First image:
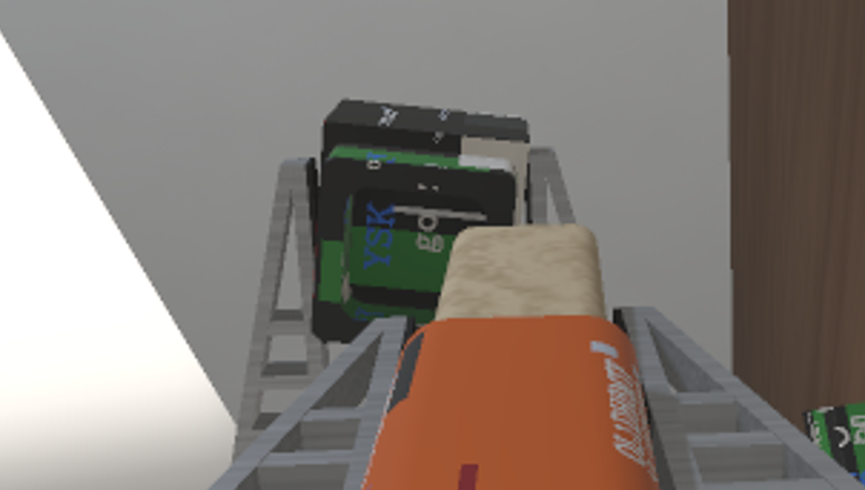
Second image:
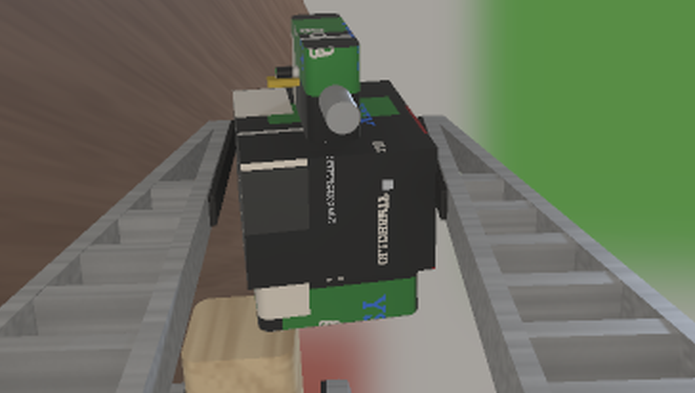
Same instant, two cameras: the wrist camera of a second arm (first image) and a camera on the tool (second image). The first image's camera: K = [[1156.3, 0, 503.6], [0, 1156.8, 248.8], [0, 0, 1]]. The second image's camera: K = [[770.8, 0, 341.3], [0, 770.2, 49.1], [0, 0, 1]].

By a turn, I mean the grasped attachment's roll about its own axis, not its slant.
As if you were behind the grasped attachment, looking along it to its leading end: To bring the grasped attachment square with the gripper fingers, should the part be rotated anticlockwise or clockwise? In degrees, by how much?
8° clockwise

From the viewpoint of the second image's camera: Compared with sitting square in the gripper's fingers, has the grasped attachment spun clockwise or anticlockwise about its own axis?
anticlockwise

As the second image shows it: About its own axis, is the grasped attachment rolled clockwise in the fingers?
no

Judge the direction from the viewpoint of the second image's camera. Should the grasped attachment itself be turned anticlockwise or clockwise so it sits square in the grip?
clockwise
